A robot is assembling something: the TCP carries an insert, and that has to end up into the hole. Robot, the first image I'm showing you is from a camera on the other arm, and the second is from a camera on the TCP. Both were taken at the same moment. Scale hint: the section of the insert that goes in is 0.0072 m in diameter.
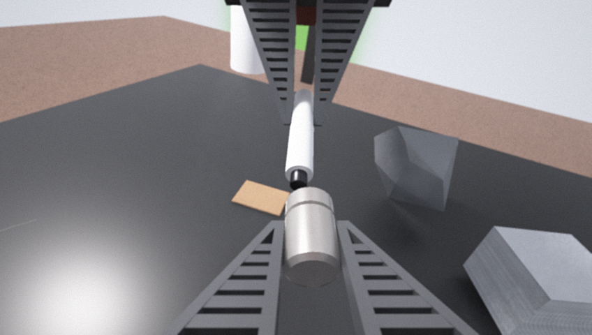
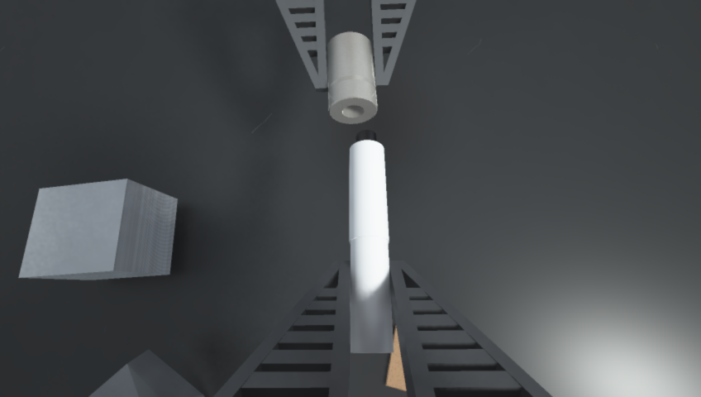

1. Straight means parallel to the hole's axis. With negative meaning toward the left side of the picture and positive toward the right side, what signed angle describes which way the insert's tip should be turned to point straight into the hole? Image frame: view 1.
+3°
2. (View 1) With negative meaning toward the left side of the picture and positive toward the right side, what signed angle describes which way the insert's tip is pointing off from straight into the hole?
-3°
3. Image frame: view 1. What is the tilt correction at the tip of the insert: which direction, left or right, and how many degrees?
Right, 3°
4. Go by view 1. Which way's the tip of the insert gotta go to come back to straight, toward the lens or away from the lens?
Toward
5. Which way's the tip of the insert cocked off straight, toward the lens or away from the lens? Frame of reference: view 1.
Away
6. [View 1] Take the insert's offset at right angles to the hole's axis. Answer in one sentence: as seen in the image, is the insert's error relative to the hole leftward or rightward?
Its error is leftward.
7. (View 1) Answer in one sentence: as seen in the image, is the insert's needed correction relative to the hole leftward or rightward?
Its needed correction is rightward.
